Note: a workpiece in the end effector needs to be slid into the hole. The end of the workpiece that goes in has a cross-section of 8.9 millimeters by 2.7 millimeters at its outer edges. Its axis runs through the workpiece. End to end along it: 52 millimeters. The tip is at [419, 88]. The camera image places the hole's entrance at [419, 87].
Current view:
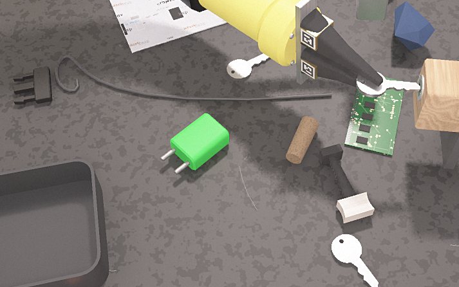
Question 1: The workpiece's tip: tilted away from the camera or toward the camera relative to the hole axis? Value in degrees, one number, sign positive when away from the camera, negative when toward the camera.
4
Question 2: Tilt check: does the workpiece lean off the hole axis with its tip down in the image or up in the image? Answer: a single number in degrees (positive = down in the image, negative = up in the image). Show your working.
Tip at [419, 88]
50 mm back along its center line: [358, 82]
If it were straight, that would be at [357, 83]
The difference has a component of 0.8 px up in the image
At about 1.23 px/mm, that's 0.8 / 1.23 = 0.7 mm
Its back end leans asin(0.7 / 50) = 1° that way, so its tip points down in the image
Answer: 1
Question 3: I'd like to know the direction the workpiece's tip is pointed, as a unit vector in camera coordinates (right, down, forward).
[1.00, 0.09, 0.02]
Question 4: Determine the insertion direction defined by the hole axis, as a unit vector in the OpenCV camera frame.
[1.00, 0.08, -0.05]
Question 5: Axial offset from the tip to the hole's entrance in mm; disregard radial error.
1.7 mm
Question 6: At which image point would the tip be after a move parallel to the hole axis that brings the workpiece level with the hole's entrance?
[421, 88]
